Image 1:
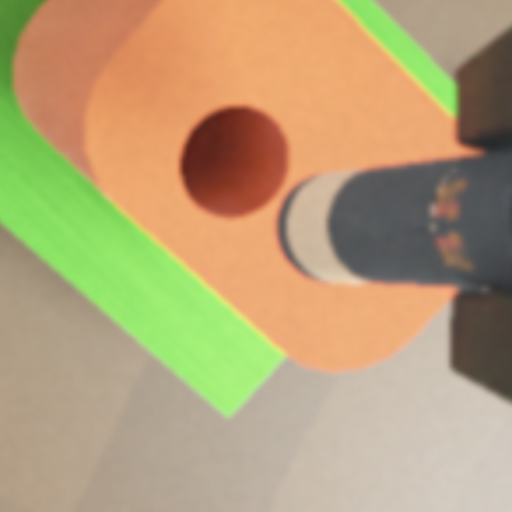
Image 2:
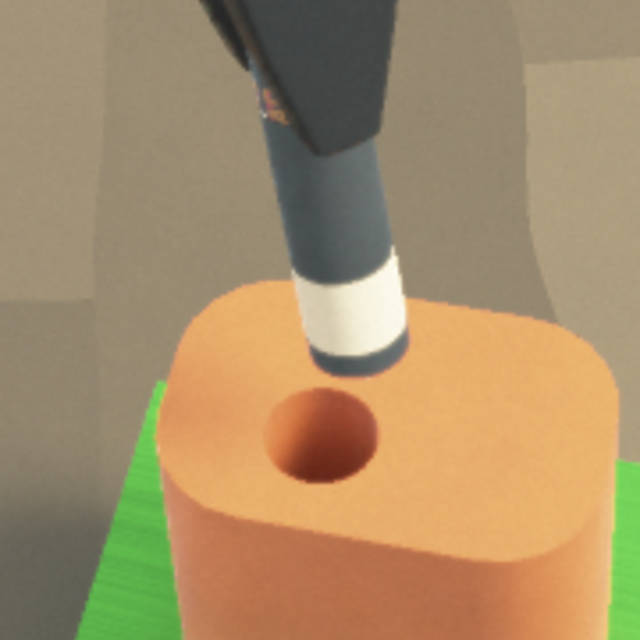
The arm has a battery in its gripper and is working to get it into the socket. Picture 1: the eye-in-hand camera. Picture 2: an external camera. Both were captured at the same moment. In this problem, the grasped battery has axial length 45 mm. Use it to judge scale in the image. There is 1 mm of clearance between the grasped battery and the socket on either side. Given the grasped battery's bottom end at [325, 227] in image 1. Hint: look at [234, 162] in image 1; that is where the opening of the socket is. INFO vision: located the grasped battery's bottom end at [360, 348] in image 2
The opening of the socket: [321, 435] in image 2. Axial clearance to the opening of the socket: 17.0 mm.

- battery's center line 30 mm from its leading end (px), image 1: [480, 221]
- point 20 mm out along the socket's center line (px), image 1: [303, 204]
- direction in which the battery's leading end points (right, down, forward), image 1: [-0.19, 0.01, 0.98]
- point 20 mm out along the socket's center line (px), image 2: [312, 323]
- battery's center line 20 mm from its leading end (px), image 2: [330, 195]
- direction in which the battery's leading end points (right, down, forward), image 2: [0.19, 0.82, 0.54]
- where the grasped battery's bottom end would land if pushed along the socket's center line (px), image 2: [365, 442]
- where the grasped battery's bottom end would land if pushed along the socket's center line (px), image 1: [265, 190]

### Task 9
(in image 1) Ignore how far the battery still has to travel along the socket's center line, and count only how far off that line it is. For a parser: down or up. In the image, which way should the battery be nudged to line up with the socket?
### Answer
up

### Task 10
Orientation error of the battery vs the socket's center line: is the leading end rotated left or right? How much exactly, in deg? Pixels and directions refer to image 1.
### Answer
left, 1.0°

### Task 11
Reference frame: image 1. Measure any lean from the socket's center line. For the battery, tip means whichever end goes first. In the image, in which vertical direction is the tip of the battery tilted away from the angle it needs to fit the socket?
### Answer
Down

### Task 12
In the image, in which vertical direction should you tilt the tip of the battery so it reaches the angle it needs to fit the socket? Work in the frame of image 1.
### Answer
Up
